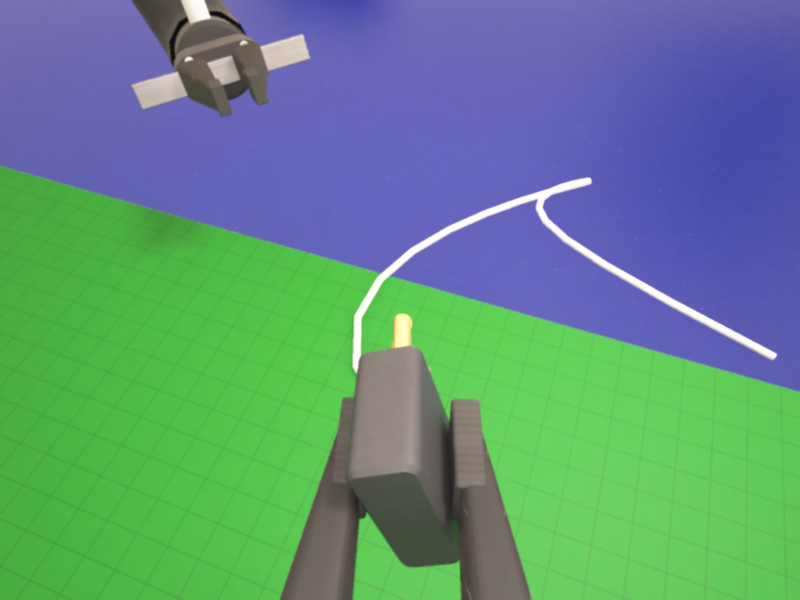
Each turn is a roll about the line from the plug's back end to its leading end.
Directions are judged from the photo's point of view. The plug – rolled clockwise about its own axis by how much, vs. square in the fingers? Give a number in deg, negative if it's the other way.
-16

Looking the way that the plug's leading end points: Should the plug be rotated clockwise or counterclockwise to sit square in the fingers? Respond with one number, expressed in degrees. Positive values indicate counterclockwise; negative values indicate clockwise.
-16

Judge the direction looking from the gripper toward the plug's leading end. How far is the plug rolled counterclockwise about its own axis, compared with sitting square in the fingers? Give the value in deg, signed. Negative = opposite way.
16

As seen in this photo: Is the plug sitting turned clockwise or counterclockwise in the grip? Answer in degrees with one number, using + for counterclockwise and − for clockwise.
16
